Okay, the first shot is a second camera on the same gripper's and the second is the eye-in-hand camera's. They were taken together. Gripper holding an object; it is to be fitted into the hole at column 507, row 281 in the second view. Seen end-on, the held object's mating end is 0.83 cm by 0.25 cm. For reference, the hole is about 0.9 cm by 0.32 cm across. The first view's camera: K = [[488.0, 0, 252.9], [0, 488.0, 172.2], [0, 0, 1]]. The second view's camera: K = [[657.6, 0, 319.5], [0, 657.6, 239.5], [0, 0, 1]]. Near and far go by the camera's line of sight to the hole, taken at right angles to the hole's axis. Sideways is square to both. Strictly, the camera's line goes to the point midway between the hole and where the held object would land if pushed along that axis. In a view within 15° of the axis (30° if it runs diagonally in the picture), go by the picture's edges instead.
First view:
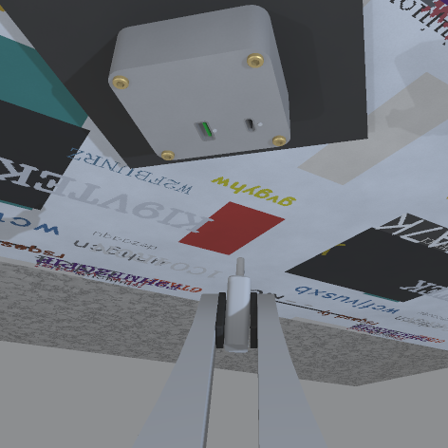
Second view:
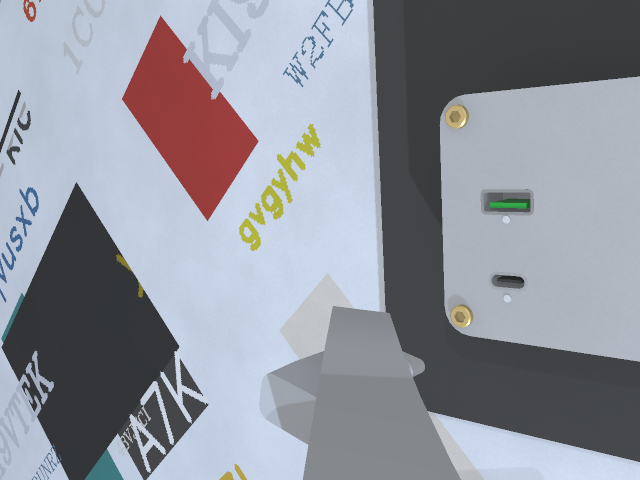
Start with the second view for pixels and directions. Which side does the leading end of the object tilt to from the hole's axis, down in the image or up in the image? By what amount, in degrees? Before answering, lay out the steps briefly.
Leading end at (404, 358)
20 mm back along its center line: (330, 391)
If it were straight, that would be at (330, 396)
The difference has a component of 5.4 px up in the image
At about 7.06 px/mm, that's 5.4 / 7.06 = 0.8 mm
Its tail end leans asin(0.8 / 20) = 2° that way, so its leading end points down in the image
Answer: 2° down
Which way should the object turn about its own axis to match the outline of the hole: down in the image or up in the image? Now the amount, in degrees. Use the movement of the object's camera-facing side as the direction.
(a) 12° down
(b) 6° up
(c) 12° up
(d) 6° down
c
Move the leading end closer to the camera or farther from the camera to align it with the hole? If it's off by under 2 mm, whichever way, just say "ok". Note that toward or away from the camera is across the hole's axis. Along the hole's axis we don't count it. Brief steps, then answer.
The second view: leading end at (404, 358), hole at (507, 281)
The first view: leading end at (240, 261), hole at (250, 125)
Let g be the gap along the axis, d the offset away from the second view's camera, and s the offset downward in the second view
s ≈ 5.0 mm
In the second view it looks 20.8 mm out along the axis: 0.44 g + 0.9 d - 0.03 s = 20.8
In the first view it looks 46.3 mm out along the axis: 0.79 g + 0.46 d - 0.42 s = 46.3
Solving: g = 66.7 mm, d = -9.3 mm
Answer: Farther
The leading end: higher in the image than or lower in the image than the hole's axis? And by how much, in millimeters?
5.0 mm lower
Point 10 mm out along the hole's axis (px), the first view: (250, 143)
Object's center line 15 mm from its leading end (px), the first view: (238, 305)
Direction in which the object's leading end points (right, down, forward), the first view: [0.04, -0.85, 0.53]
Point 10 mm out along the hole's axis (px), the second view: (490, 289)
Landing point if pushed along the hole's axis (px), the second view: (550, 283)
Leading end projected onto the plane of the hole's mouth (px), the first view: (243, 109)
